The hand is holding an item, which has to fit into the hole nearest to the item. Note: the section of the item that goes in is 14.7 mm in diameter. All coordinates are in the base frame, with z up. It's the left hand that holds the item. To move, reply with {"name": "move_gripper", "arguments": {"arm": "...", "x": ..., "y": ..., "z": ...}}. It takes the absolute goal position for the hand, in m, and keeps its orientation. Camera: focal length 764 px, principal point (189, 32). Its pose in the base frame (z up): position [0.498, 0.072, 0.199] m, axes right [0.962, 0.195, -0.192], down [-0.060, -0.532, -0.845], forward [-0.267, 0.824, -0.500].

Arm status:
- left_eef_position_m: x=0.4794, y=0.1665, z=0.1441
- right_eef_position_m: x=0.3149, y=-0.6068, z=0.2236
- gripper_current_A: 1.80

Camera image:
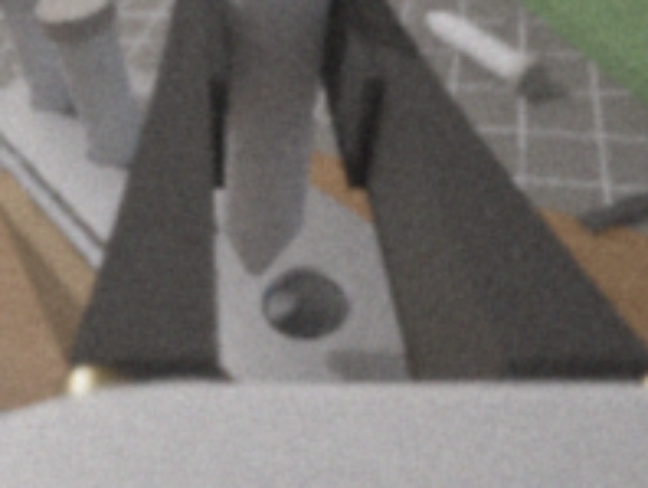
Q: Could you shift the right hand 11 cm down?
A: {"name": "move_gripper", "arguments": {"arm": "right", "x": 0.3149, "y": -0.6068, "z": 0.1136}}
